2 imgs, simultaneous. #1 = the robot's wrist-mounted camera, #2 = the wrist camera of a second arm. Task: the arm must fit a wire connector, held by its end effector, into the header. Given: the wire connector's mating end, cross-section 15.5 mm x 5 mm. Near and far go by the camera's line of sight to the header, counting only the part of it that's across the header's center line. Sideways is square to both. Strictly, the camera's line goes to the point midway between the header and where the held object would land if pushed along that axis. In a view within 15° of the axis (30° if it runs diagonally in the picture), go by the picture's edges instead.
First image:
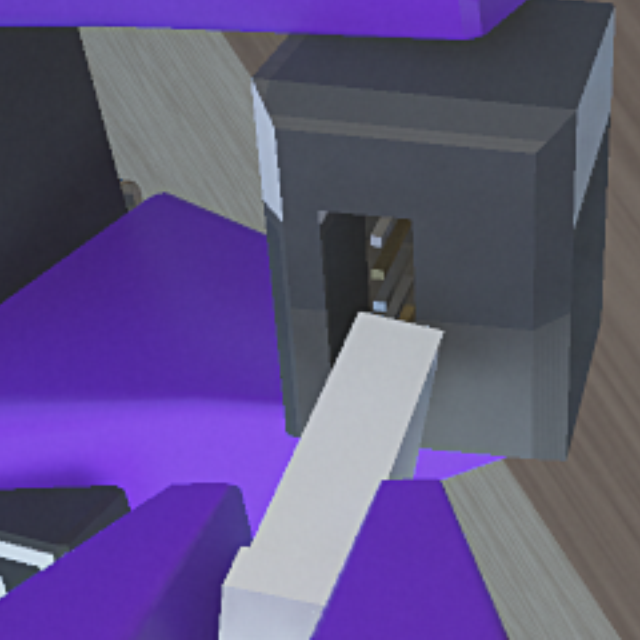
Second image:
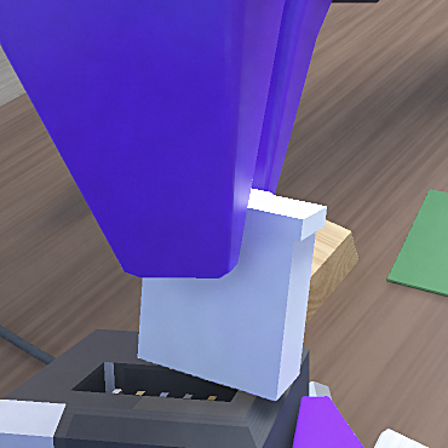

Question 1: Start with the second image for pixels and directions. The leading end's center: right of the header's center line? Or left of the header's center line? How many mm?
5 mm right
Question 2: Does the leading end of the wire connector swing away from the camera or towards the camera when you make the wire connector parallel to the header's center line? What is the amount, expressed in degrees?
3° towards
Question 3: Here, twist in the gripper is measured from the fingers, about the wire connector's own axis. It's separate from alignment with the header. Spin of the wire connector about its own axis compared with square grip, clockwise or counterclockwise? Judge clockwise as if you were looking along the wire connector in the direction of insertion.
clockwise
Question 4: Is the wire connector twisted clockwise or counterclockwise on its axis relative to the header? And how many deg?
11° clockwise
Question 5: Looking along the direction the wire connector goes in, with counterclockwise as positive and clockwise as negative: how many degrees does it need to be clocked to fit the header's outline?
11°
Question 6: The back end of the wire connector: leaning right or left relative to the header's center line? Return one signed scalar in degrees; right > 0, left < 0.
6
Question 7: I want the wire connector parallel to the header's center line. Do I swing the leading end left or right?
right
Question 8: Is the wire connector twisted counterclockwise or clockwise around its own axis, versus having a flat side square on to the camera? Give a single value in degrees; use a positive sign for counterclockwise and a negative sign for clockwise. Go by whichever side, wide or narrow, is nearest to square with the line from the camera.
-30
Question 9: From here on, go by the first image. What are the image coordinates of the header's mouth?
(371, 322)
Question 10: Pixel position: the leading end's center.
(388, 401)
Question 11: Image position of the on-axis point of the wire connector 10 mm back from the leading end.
(330, 545)
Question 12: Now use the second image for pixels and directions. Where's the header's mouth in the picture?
(163, 380)
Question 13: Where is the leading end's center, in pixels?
(218, 368)
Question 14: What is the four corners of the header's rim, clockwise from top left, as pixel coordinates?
(70, 390), (103, 361), (250, 371), (230, 402)
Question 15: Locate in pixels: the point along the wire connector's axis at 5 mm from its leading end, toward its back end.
(222, 323)
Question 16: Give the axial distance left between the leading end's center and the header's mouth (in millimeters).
1
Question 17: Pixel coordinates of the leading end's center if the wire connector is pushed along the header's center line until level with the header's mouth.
(218, 378)
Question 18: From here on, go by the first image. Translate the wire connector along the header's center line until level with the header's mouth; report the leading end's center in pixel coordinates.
(393, 390)
